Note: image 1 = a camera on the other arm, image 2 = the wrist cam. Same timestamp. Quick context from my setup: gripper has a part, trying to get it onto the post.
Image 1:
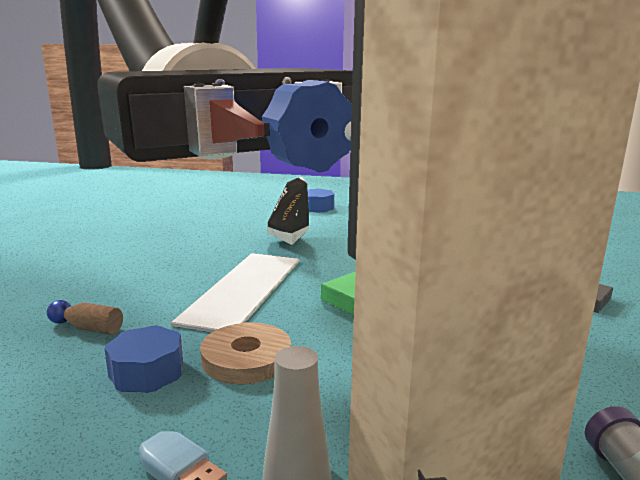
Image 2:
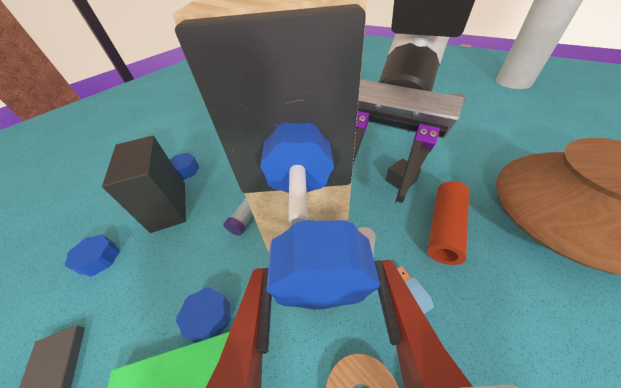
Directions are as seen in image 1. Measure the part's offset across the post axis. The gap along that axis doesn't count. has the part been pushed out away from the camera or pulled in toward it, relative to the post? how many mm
pulled in toward the camera, 7.3 mm

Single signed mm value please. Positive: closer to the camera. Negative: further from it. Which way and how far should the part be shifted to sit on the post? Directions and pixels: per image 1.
-7.3

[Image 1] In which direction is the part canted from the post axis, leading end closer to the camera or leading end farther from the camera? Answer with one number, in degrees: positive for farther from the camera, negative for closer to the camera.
0.0

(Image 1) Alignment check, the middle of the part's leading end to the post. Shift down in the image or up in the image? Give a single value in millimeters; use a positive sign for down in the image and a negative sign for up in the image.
-1.8

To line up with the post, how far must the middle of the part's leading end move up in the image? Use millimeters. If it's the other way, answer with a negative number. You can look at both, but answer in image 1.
1.8

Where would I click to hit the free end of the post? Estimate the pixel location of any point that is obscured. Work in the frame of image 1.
x=352, y=130

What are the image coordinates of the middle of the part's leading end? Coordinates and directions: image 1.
x=319, y=128

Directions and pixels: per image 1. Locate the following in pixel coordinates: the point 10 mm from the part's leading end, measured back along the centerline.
x=307, y=125

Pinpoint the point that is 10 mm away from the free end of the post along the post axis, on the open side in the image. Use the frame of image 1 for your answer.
x=338, y=127

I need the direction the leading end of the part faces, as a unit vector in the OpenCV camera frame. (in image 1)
[0.48, 0.29, -0.82]

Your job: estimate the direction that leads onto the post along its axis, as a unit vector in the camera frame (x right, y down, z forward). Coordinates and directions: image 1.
[0.48, 0.29, -0.82]

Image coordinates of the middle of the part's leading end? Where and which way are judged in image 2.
x=319, y=246

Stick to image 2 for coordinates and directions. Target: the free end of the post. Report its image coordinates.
x=298, y=222

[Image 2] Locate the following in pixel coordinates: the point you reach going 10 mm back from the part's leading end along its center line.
x=321, y=273

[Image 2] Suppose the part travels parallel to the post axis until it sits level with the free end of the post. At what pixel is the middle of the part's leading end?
x=317, y=220

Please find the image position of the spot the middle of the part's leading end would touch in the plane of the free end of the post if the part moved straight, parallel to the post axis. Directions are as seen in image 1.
x=334, y=131

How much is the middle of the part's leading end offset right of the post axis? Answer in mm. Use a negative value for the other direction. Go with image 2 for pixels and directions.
7.5

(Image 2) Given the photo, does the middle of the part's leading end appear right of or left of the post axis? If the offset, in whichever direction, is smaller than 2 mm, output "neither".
right
